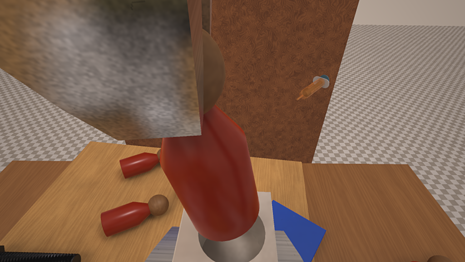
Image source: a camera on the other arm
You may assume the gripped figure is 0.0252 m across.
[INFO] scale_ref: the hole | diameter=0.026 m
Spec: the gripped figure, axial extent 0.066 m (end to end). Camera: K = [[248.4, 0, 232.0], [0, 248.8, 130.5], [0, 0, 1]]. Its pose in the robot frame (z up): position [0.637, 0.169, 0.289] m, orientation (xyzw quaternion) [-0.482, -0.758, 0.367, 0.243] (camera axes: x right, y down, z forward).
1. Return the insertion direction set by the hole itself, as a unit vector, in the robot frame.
[-0.01, 0.00, -1.00]
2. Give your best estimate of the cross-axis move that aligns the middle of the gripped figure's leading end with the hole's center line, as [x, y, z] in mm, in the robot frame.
[0.9, 3.2, 0.0]
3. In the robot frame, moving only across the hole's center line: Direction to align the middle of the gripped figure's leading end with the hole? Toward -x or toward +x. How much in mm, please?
0.9 mm +x
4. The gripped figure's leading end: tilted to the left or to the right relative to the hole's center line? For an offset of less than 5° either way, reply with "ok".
right
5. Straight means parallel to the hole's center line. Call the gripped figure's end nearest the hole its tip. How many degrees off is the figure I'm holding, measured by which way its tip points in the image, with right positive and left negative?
12°
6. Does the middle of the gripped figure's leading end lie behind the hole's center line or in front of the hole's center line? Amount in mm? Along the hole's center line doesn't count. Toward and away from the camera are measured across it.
2.2 mm behind
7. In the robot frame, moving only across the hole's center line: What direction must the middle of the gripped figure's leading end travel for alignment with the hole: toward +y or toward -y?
+y
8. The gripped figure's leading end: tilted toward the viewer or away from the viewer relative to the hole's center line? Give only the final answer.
away
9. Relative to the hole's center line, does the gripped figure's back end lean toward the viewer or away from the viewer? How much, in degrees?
2° toward
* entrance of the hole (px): (231, 231)
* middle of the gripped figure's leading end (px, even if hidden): (225, 208)
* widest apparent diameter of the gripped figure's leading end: 67 px
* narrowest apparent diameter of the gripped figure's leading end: 57 px
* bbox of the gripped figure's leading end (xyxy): [193, 181, 258, 240]
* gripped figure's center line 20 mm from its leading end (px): (212, 172)
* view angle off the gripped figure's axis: 35°
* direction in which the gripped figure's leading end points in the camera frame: [0.19, 0.75, 0.63]
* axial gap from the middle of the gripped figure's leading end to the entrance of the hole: 11.8 mm
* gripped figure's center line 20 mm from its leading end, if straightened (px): (225, 170)
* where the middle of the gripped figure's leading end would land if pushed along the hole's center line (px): (225, 225)
